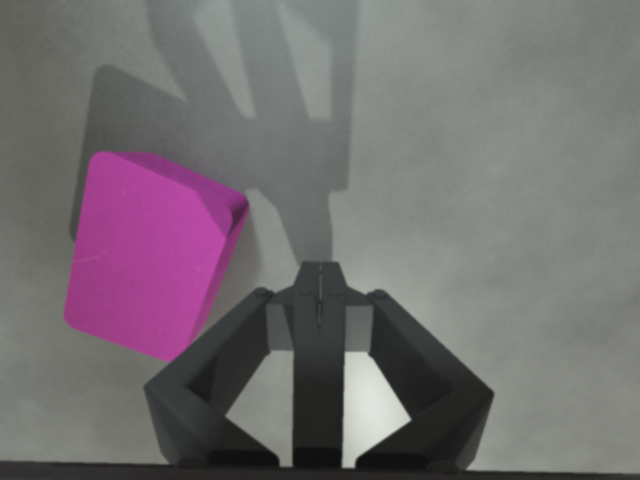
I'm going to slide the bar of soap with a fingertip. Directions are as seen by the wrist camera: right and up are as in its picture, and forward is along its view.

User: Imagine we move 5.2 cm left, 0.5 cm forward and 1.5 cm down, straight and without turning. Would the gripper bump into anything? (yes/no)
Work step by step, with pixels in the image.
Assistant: Path of the gripper's tip: [320, 279] to [215, 307]
Height above the table: 0.9 cm to 0.9 cm
After 4.3 cm, a finger hits the bar of soap at [201, 302].
Answer: yes

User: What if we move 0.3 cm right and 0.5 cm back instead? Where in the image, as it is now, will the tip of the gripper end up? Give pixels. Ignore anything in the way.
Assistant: [327, 281]
